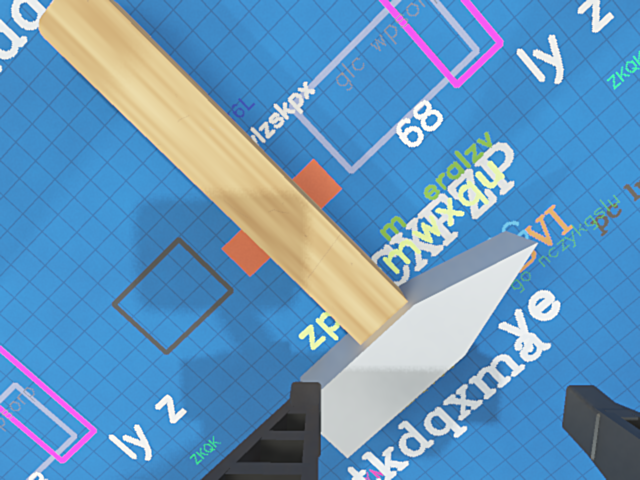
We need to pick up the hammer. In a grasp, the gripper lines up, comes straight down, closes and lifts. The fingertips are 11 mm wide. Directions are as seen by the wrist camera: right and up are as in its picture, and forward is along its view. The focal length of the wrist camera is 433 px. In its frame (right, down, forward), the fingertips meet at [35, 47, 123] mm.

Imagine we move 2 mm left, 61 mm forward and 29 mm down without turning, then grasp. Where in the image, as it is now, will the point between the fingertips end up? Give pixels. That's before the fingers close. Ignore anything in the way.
[396, 417]

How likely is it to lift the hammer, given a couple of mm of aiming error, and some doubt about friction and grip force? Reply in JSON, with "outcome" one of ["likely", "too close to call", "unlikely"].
{"outcome": "unlikely"}

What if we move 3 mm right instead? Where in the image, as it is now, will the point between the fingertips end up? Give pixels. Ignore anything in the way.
[451, 405]

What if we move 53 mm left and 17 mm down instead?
[257, 463]
